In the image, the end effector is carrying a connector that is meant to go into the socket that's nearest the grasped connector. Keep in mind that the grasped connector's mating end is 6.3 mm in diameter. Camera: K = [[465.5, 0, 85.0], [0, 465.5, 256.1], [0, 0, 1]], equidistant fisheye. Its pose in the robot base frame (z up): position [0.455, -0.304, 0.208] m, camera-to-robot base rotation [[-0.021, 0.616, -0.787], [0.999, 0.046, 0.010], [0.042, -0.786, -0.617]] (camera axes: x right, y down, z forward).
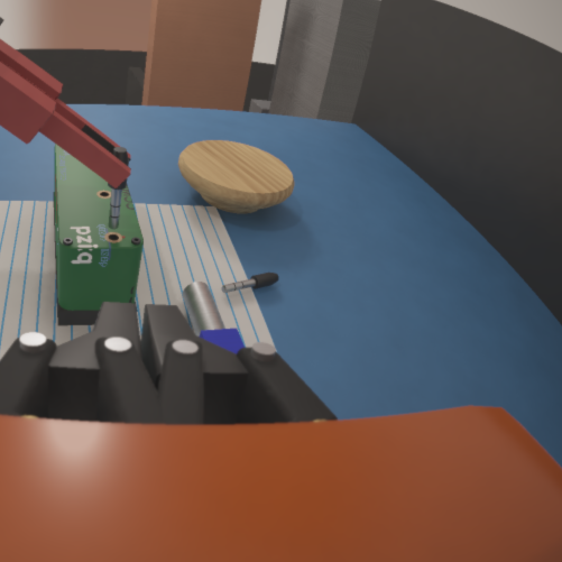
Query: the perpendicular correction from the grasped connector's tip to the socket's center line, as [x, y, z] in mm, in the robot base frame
[4.8, 0.4, 0.0]
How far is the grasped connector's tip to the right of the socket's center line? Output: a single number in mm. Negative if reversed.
-1
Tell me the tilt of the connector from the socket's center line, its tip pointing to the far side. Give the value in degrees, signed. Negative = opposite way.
0
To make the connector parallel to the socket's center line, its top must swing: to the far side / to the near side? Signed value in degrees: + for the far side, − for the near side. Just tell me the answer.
0
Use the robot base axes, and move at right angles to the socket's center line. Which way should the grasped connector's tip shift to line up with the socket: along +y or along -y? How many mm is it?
0 mm
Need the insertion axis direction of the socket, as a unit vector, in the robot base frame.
[0.00, 0.00, -1.00]
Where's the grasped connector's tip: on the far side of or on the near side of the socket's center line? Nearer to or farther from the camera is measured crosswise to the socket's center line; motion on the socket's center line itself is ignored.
Far side
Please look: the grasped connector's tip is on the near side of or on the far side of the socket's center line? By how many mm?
5 mm to the far side
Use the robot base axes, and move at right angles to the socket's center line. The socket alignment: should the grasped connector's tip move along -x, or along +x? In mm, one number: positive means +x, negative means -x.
5
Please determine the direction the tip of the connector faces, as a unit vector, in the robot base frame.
[0.00, 0.00, -1.00]
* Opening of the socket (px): (113, 237)
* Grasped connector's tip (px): (113, 227)
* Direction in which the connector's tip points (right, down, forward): [-0.04, 0.79, 0.62]
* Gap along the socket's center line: 4 mm
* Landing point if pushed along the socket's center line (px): (112, 232)
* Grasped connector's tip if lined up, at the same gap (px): (114, 231)
